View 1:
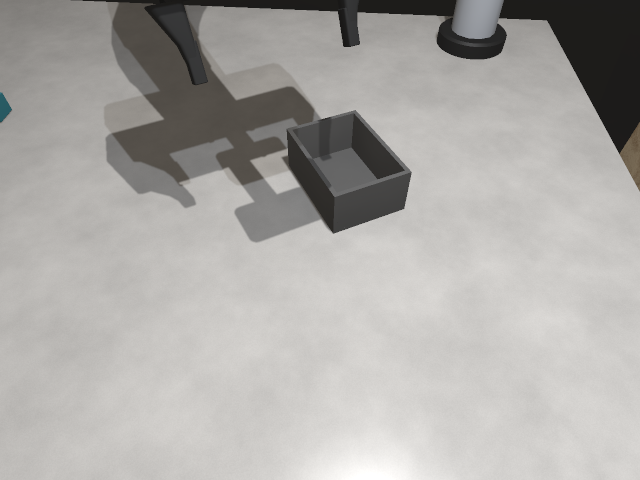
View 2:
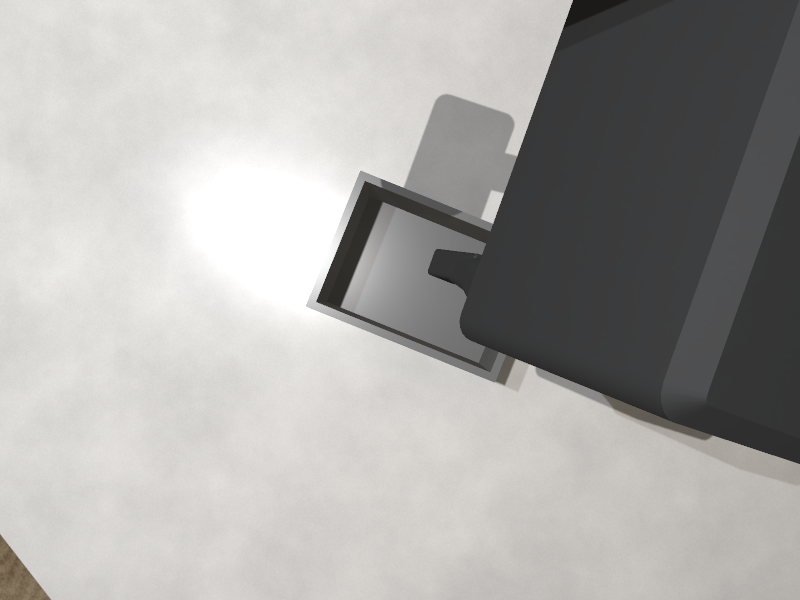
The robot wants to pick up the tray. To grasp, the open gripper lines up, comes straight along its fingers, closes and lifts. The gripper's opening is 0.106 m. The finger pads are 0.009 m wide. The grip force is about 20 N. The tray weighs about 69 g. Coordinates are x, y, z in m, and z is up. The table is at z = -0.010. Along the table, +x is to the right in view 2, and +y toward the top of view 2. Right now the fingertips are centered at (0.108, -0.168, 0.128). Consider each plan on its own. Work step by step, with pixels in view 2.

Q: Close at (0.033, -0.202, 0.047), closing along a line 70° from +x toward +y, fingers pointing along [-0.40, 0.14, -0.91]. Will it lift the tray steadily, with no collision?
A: Open fingertips: (275, 340) and (351, 129)
Their height above the table: 0.057 m
Way in: clear.
Between the pads: nothing. They close 0.027 m to the side of it.
Answer: No

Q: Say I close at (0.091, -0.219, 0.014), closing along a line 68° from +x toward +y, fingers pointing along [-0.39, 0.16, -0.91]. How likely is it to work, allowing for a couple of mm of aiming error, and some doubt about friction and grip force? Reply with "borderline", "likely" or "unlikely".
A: Open fingertips: (394, 366) and (470, 183)
Their height above the table: 0.024 m
Way in: clear.
The fingers overlap it by 0.025 m from their tips.
Width at the pads: 0.072 m
Once gripped, the pads press on it head-on.
Weight: about 69 g
Center of mass: (425, 278)
The pads can hold that.
Answer: likely

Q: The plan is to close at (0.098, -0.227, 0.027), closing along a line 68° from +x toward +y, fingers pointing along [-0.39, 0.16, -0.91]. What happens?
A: Open fingertips: (407, 384) and (486, 192)
Their height above the table: 0.037 m
Way in: clear.
The fingers overlap it by 0.010 m from their tips.
Width at the pads: 0.072 m
Once gripped, the pads press on it head-on.
Weight: about 69 g
Center of mass: (425, 278)
The pads can hold that.
Answer: It's held firmly, and lifts cleanly.

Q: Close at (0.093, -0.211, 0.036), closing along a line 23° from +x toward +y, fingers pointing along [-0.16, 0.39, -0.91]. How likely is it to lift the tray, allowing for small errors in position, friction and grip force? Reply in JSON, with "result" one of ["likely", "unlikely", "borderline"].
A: Open fingertips: (339, 296) and (537, 214)
Their height above the table: 0.046 m
Way in: a finger hits the tray at (334, 309).
Answer: {"result": "unlikely"}
